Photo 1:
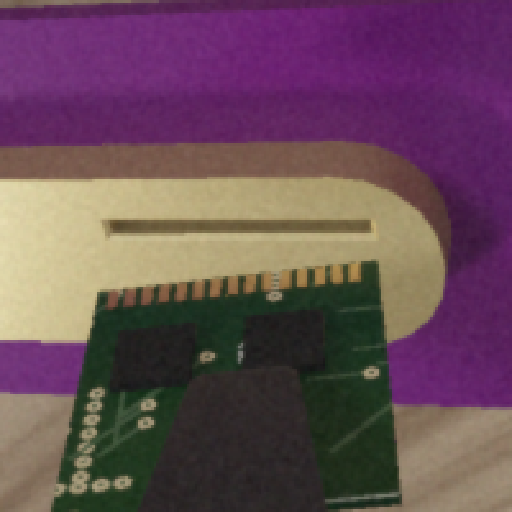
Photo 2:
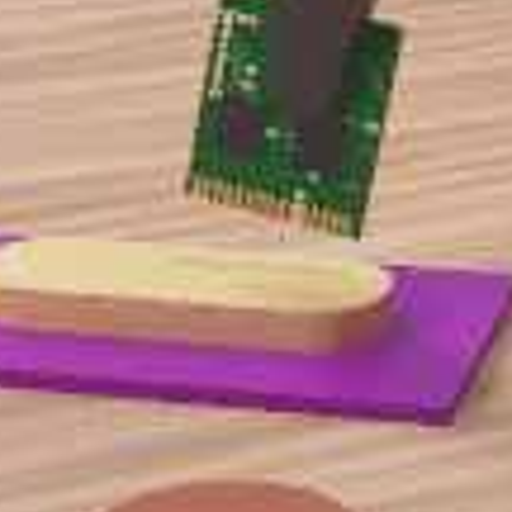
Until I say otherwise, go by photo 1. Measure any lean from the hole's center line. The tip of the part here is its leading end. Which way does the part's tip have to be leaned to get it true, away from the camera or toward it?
Toward
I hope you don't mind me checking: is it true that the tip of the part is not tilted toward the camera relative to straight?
Yes
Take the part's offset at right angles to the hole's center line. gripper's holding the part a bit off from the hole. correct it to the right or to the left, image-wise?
to the left
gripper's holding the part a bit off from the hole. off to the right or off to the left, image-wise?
to the right
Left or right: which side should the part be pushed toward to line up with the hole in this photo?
left
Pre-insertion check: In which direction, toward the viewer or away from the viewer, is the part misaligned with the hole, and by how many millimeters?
Toward the viewer, 1 mm
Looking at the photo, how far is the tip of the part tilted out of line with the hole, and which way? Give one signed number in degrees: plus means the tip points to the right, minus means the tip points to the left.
-8.5°
